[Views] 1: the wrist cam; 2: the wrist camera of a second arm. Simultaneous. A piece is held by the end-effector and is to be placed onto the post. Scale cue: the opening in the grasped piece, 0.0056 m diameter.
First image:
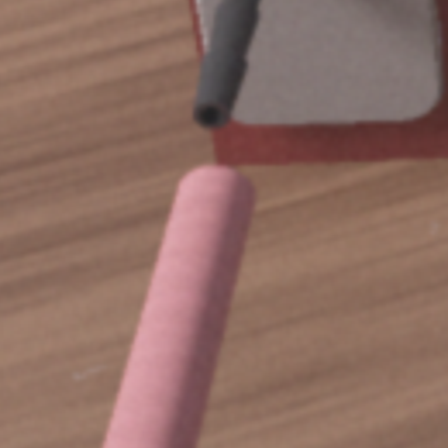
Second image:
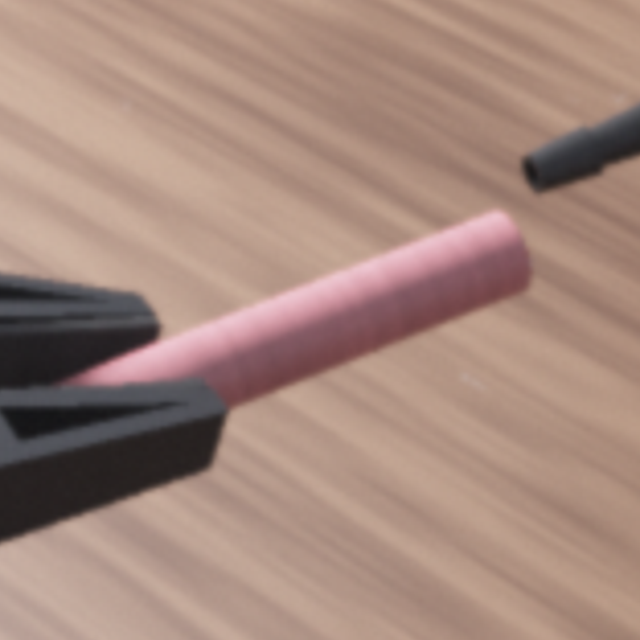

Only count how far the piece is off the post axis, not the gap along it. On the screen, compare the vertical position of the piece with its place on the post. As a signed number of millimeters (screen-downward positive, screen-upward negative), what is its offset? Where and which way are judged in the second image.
+6 mm

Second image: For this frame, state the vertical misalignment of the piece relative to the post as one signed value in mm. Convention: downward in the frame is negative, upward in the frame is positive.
-6 mm

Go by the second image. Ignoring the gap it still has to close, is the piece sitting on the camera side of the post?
No

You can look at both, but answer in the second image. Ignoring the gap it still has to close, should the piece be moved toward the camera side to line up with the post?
Yes
